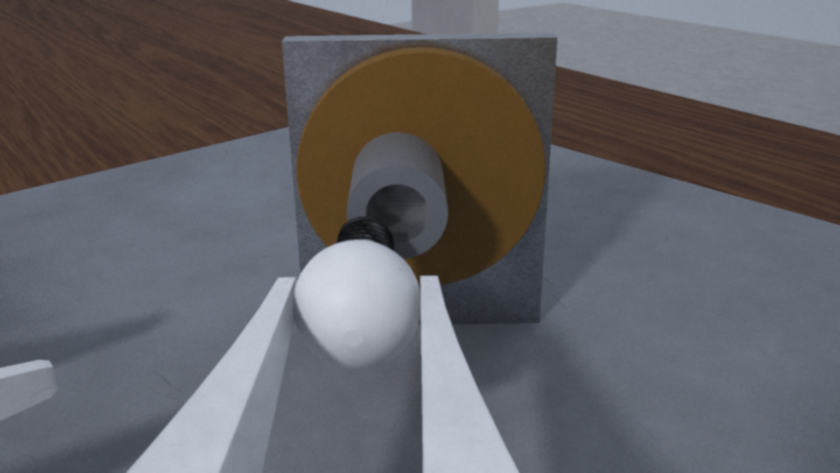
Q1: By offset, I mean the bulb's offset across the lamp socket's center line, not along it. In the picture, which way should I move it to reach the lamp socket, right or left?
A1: right
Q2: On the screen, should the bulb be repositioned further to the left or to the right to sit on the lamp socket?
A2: It should be repositioned further to the right.
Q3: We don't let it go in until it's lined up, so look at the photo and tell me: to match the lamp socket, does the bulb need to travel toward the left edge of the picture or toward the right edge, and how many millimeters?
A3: Toward the right edge, 7.2 mm
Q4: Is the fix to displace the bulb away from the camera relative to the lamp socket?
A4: No
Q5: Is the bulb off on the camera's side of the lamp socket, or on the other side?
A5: the other side
